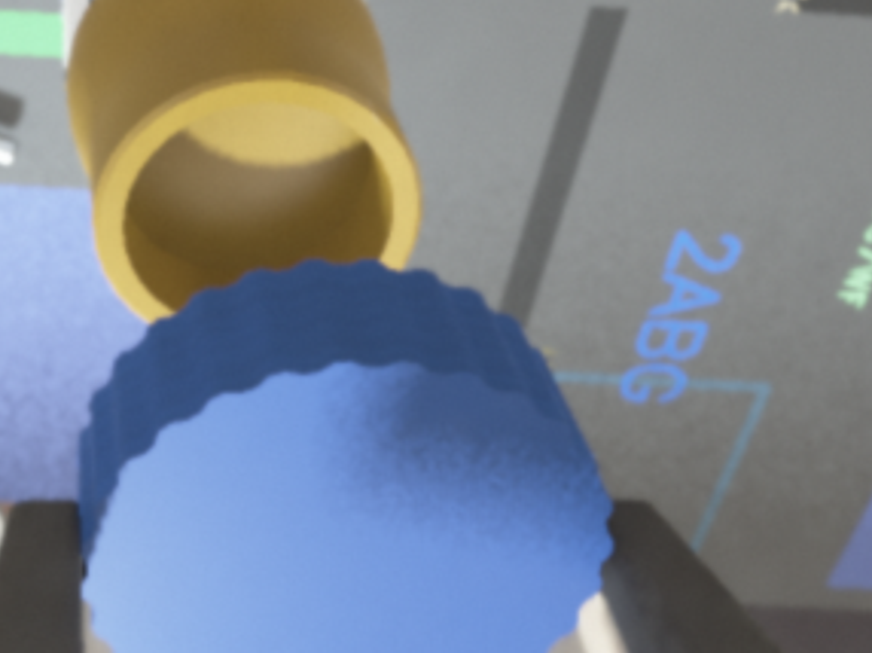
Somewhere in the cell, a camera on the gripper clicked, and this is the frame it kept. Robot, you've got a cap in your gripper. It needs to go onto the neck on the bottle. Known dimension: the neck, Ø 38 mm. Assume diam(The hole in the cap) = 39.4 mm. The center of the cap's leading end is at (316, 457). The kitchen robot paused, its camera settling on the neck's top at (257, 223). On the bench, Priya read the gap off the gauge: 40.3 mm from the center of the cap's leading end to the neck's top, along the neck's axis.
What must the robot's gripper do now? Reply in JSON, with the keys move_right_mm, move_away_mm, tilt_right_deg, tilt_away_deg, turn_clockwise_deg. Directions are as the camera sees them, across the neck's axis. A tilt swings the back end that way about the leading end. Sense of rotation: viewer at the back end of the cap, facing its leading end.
{"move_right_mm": -0.1, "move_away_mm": 0.7, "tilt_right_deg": 0, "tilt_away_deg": 0, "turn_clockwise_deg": 0}
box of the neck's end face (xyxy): [99, 81, 417, 348]
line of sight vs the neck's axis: 33°
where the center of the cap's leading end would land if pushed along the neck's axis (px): (257, 218)
